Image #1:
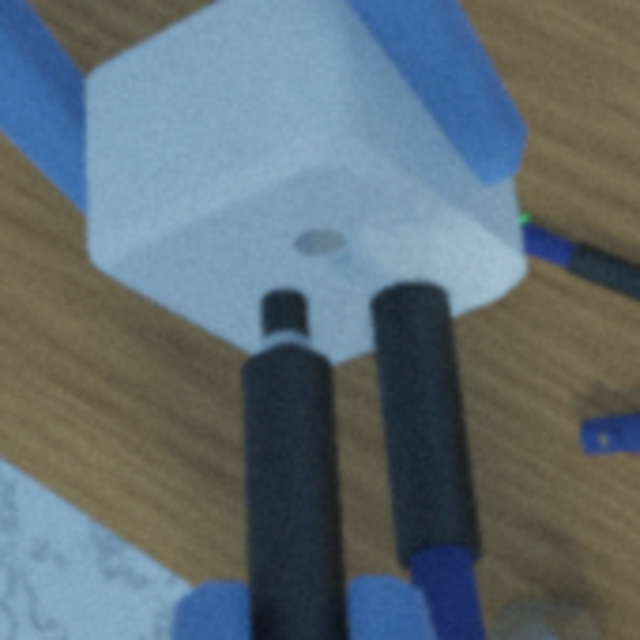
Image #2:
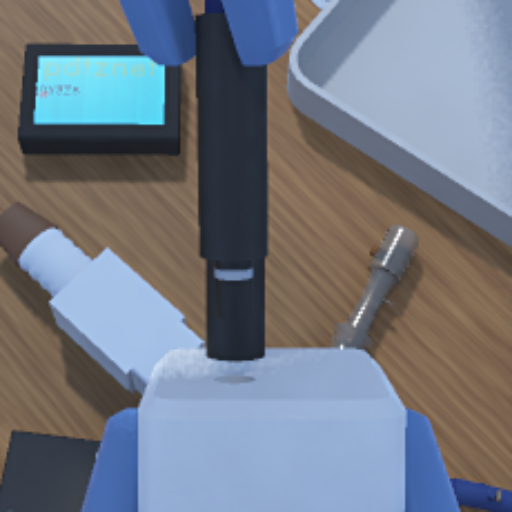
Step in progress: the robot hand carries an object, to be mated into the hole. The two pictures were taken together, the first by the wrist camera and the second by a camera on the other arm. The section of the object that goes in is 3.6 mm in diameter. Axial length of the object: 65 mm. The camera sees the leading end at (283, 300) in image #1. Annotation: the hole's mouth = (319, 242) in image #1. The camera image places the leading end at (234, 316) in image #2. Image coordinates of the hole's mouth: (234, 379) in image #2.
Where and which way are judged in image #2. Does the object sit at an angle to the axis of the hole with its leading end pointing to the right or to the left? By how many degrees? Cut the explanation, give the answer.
right, 1 degree
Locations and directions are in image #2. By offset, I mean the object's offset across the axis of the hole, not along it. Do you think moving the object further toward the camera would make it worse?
Yes
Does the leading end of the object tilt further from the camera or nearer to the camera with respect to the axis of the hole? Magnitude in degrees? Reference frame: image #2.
further, 4 degrees
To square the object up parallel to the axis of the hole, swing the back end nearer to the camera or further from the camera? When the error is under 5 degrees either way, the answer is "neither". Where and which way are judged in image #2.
neither
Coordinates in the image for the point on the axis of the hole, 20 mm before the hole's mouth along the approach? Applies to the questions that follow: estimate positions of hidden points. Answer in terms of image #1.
(341, 473)
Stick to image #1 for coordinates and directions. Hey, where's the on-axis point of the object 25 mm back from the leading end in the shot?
(298, 607)
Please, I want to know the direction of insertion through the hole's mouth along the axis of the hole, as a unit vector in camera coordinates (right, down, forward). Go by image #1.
[-0.07, -0.87, 0.49]
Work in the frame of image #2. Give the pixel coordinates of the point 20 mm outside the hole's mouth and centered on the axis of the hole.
(234, 186)
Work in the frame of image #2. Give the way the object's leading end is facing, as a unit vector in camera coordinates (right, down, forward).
[0.01, 0.99, 0.16]
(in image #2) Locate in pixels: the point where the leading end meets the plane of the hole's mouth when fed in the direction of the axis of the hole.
(234, 391)
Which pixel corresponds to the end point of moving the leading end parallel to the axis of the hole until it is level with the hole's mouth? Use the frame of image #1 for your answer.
(277, 215)
